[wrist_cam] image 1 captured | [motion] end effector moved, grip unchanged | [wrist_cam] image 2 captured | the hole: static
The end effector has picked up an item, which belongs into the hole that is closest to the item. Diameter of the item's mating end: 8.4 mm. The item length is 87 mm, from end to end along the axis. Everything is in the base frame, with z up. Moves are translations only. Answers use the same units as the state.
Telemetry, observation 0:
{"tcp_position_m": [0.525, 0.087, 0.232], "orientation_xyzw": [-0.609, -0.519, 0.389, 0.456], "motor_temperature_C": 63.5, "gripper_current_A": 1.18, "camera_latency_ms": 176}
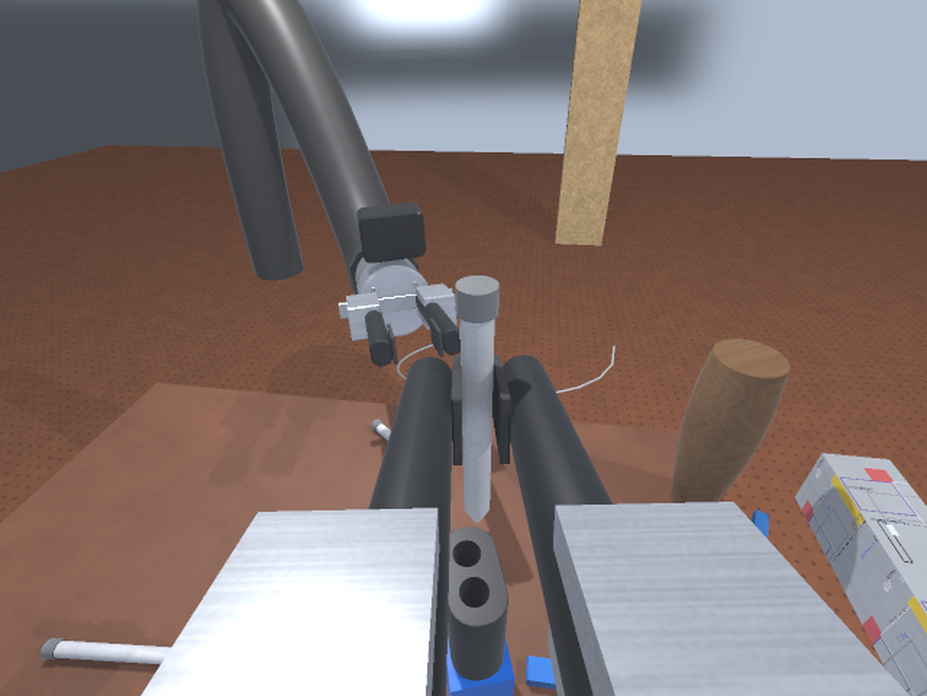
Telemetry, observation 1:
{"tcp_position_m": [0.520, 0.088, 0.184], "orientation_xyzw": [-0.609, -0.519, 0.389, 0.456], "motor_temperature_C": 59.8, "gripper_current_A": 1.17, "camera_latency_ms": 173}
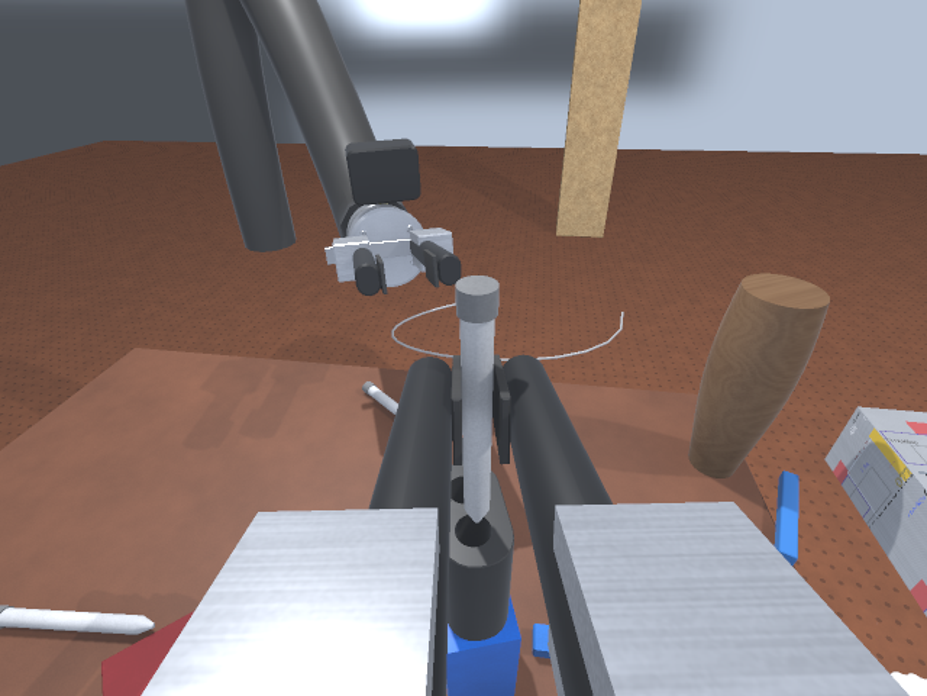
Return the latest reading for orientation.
[-0.609, -0.519, 0.389, 0.456]
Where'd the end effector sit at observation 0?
[0.525, 0.087, 0.232]
